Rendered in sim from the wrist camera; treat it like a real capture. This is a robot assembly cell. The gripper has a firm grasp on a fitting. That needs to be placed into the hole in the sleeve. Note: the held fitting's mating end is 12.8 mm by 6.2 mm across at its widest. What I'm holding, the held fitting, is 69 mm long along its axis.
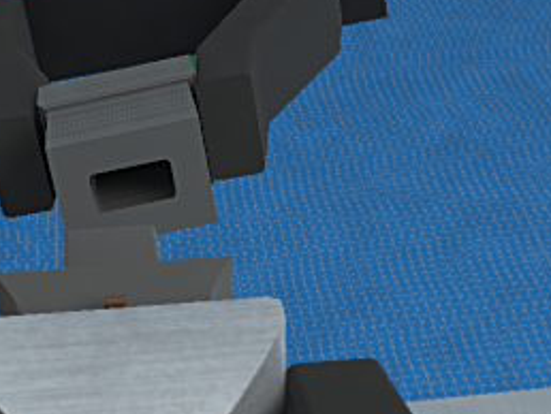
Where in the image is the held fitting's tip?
[110, 247]

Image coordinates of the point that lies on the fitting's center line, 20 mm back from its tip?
[115, 304]

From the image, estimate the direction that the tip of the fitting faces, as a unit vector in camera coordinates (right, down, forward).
[-0.02, -0.44, 0.90]

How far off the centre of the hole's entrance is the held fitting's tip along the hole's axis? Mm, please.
28.1 mm

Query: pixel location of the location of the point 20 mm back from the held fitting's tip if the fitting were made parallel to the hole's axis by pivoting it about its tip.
[115, 304]

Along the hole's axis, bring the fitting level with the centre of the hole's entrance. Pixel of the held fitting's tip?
[106, 183]

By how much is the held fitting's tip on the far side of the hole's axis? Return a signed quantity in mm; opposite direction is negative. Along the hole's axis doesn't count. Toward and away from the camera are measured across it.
-1.0

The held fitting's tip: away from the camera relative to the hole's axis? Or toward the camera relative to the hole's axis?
toward

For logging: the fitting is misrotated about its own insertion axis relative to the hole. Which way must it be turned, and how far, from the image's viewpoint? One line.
counterclockwise 7.9 degrees

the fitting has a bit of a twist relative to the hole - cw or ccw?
cw

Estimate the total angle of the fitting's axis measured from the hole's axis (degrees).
0.0
